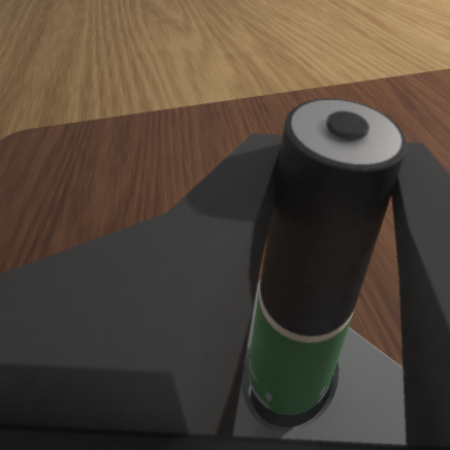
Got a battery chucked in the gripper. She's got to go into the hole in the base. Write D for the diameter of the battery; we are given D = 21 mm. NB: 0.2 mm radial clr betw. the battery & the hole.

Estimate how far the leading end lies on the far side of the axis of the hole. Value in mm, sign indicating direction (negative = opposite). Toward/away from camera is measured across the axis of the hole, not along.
0.0

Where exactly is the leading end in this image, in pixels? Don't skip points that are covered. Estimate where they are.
(291, 363)

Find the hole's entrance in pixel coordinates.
(291, 370)

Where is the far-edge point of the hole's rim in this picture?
(291, 327)

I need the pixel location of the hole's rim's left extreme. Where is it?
(247, 376)

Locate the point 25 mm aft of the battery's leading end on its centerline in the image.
(306, 298)

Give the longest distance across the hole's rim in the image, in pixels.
99

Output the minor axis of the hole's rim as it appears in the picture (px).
84

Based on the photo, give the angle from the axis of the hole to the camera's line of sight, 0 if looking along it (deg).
26

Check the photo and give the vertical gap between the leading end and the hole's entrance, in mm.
3.2

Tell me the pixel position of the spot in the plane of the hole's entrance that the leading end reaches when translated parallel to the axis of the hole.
(291, 370)

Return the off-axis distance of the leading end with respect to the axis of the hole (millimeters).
0.0
